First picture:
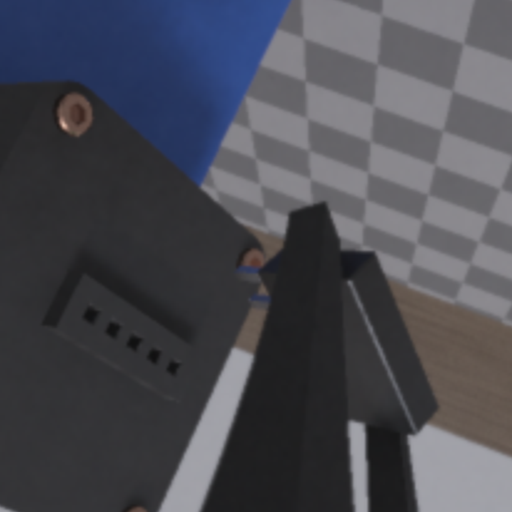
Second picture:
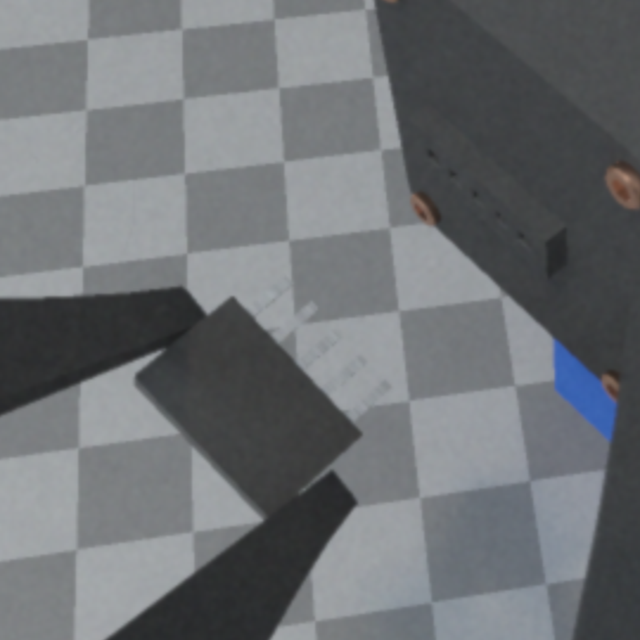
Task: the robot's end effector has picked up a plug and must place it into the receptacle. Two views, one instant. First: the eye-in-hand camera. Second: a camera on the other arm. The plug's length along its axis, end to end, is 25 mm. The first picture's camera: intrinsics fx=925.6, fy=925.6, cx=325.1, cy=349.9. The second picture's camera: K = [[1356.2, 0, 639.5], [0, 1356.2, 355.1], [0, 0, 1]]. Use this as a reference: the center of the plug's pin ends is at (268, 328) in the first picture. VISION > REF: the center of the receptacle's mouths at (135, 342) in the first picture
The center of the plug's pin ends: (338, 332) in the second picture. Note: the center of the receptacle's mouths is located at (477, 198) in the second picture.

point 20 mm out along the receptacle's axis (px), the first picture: (218, 361)
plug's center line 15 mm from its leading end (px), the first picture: (340, 339)
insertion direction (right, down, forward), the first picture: [-0.77, -0.15, 0.62]
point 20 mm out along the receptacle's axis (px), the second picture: (370, 276)
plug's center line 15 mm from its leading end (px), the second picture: (259, 401)
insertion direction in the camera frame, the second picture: [0.72, -0.59, 0.37]
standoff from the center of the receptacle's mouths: 27 mm
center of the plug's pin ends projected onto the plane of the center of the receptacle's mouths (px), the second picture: (482, 226)
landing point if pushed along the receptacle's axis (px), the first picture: (150, 305)
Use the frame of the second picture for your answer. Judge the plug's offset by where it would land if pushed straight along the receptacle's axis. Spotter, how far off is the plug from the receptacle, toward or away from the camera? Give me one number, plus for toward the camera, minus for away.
-5 mm
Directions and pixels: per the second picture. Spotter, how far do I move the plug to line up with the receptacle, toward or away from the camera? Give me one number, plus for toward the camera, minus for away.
+5 mm
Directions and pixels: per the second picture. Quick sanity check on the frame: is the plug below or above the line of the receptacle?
Below
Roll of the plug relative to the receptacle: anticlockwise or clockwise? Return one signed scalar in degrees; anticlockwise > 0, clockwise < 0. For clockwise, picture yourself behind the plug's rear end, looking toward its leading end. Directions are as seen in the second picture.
-25
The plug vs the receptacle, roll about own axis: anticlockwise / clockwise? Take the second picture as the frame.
clockwise
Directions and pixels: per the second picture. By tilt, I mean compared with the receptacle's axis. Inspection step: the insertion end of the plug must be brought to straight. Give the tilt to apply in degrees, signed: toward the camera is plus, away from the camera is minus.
3°
